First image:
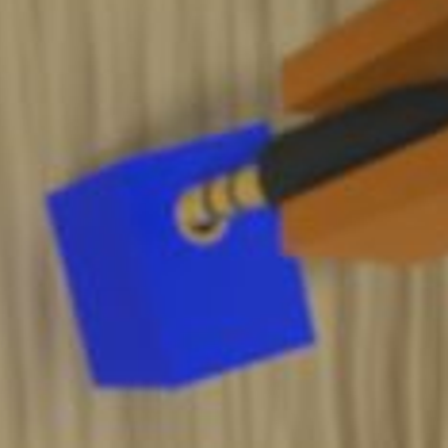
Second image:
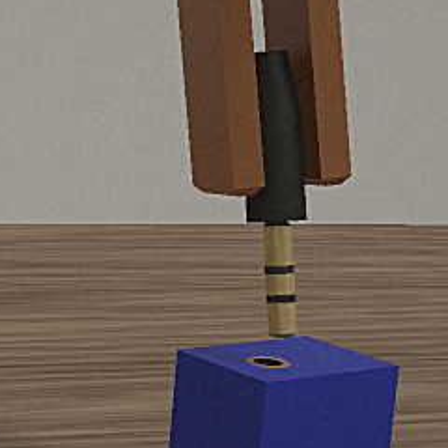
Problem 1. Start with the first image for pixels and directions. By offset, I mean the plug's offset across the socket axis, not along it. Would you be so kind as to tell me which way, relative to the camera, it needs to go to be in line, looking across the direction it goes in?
Away from the camera
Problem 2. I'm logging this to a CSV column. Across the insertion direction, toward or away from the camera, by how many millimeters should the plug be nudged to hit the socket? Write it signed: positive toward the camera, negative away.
-3.0
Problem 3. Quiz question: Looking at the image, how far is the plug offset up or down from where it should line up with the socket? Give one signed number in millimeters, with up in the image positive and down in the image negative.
+0.9 mm
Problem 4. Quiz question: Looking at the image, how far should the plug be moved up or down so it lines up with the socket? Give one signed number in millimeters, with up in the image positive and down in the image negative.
-0.9 mm
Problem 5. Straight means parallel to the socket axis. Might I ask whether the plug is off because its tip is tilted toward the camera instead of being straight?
Yes
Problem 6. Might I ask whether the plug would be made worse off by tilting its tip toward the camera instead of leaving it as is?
Yes
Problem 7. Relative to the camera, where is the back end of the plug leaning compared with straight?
Away from the camera
